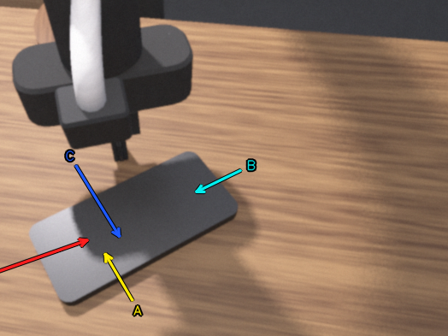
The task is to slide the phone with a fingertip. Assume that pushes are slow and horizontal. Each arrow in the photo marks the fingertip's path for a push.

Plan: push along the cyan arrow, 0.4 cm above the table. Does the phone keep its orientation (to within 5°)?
Yes.
